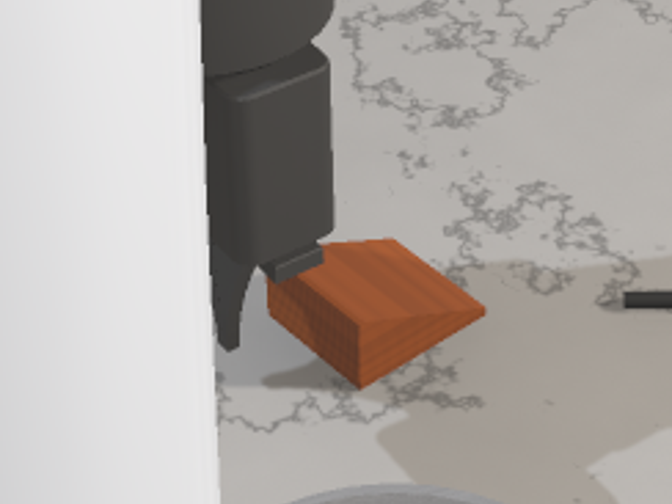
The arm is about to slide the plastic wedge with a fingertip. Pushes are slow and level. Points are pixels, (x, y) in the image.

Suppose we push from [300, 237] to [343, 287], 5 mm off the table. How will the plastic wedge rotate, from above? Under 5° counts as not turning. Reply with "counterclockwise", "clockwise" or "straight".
straight
